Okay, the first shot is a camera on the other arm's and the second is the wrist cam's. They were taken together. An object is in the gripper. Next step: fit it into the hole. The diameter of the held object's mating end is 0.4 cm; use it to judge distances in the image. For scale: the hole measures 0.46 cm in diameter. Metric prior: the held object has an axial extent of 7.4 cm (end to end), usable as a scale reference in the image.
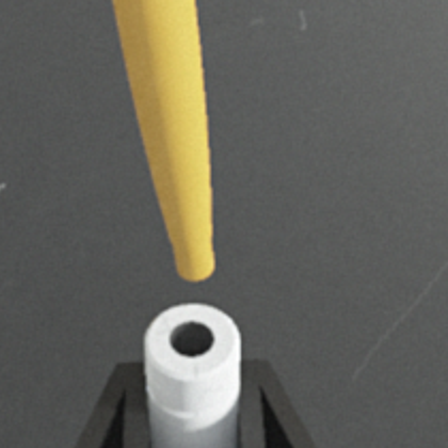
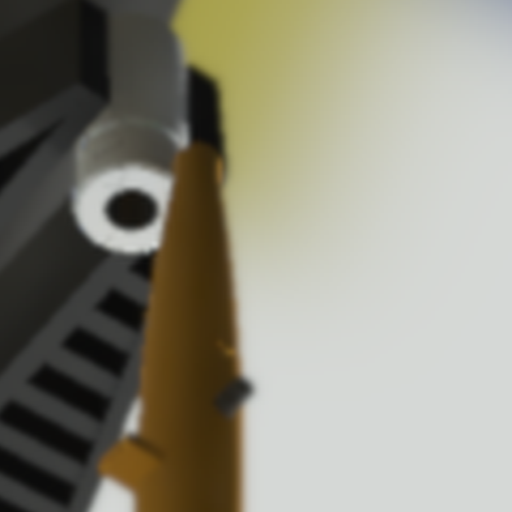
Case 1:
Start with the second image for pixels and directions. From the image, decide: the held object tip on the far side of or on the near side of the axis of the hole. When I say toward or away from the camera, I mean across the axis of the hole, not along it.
Near side
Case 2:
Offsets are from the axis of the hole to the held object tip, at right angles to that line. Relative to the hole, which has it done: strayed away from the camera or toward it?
toward
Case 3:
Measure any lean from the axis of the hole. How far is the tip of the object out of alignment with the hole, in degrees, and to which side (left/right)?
2 degrees, right
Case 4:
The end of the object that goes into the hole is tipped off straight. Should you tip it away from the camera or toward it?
toward
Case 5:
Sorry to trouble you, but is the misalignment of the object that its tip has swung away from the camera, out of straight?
Yes
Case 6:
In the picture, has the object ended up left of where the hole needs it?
No
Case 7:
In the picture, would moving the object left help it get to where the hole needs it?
Yes
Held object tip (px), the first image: (195, 268)
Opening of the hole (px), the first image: (191, 339)
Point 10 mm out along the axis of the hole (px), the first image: (190, 273)
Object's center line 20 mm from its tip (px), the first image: (172, 119)
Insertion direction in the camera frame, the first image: [0.01, 0.80, 0.60]
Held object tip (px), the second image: (197, 162)
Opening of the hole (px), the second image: (131, 210)
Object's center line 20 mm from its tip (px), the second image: (193, 298)
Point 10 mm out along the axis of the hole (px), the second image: (131, 287)
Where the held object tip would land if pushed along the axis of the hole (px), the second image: (196, 151)
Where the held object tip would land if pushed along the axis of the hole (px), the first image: (195, 277)
